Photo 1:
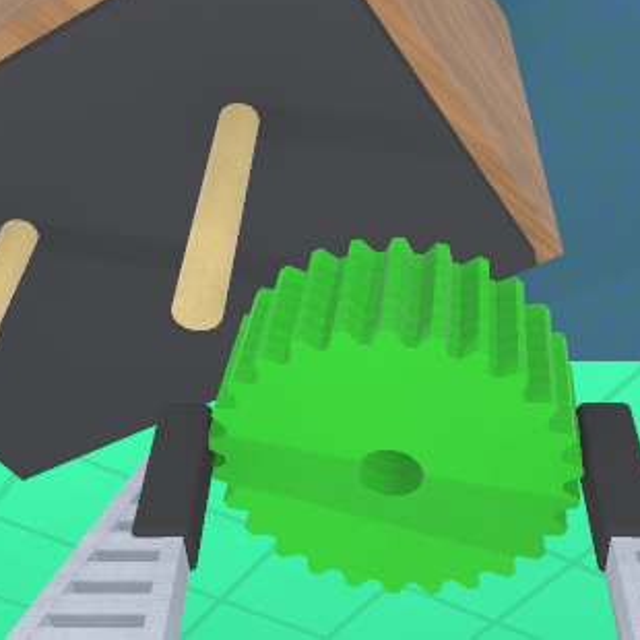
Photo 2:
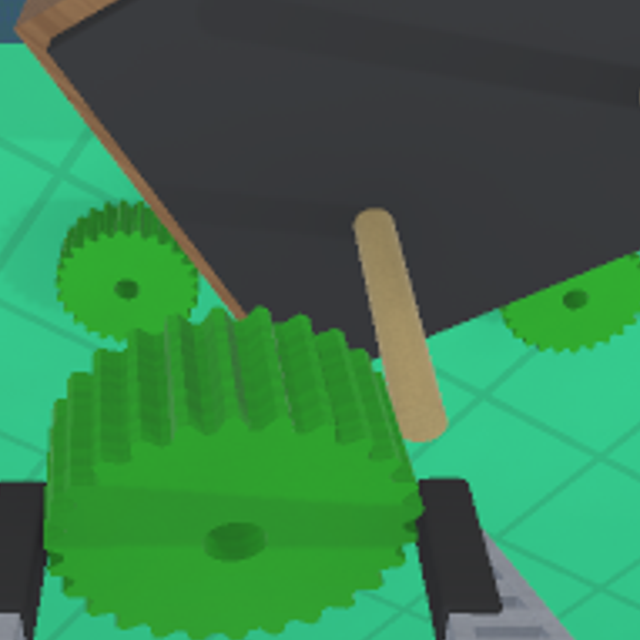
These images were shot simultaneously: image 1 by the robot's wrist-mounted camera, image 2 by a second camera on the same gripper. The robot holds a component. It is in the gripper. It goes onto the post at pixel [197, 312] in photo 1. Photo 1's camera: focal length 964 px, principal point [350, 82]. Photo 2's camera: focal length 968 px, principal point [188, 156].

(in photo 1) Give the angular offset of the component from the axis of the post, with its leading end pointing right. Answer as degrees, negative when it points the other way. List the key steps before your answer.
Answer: Leading end at [401, 373]
10 mm back along its center line: [395, 428]
If it were straight, that would be at [402, 432]
The difference has a component of 8.0 px left
At about 7.53 px/mm, that's 8.0 / 7.53 = 1.1 mm
Its tail end leans asin(1.1 / 10) = 6° that way, so its leading end points right
Final answer: 6
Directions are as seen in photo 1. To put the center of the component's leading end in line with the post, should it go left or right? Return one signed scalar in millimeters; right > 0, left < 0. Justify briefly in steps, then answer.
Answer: Leading end at [401, 373], post at [197, 312]
Gap along the axis ≈ 6.2 mm
Pushed straight on, it lands at [400, 339]
Its miss has a component of 204.6 px right
Scale that way ≈ 6.86 px/mm
Offset = 204.6 / 6.86 = 29.8 mm
Final answer: -29.8
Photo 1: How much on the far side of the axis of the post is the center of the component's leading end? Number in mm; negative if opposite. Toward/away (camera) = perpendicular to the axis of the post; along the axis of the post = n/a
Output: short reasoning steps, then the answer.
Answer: Photo 1: leading end at [401, 373], post at [197, 312]
Photo 2: leading end at [220, 429], post at [421, 424]
Let g be the gap along the axis, d the offset away from photo 1's camera, and s the offset to the right in photo 1
s ≈ 29.8 mm
In photo 1 it looks 3.0 mm out along the axis: 0.72 g + 0.69 d - 0.1 s = 3.0
In photo 2 it looks -4.1 mm out along the axis: 0.75 g - 0.62 d - 0.25 s = -4.1
Solving: g = 6.2 mm, d = 2.2 mm
Final answer: 2.2
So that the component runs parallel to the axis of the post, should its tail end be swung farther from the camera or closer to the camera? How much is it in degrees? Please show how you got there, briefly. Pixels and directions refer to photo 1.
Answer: Leading end at [401, 373]
10 mm back along its center line: [395, 428]
If it were straight, that would be at [402, 432]
The difference has a component of 2.8 px closer to the camera
At about 5.03 px/mm, that's 2.8 / 5.03 = 0.6 mm
Its tail end leans asin(0.6 / 10) = 3° that way, so its leading end points farther from the camera
Final answer: 3 degrees farther
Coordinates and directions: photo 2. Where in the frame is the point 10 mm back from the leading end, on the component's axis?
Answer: [228, 491]
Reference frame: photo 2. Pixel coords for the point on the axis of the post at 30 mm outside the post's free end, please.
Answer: [466, 614]
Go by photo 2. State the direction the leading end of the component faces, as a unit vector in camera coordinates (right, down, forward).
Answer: [-0.08, -0.58, 0.81]
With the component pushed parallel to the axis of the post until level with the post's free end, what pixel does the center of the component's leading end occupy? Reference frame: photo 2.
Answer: [220, 396]
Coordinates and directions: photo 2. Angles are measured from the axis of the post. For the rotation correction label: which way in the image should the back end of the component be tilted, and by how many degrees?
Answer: Left, 5°
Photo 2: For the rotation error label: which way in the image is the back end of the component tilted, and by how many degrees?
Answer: Right, 5°
